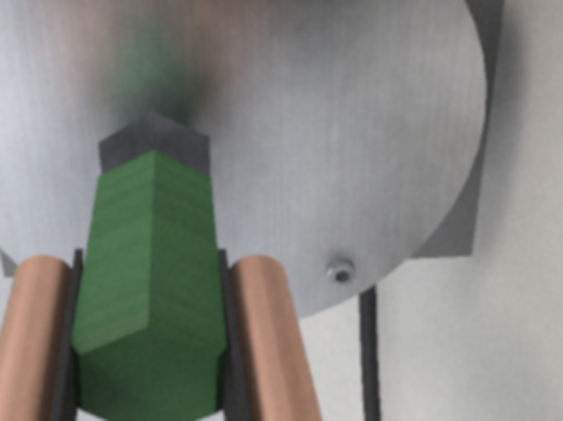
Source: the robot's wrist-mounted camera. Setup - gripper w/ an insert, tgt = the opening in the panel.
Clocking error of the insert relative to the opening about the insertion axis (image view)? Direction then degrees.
CW 4 deg
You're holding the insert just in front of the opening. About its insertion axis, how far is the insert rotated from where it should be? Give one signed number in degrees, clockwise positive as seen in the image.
+4°
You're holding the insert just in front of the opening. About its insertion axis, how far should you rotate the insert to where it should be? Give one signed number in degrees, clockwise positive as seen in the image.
-4°
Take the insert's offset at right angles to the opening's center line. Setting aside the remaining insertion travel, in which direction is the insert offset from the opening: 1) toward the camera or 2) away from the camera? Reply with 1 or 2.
1
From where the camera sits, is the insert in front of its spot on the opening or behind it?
in front
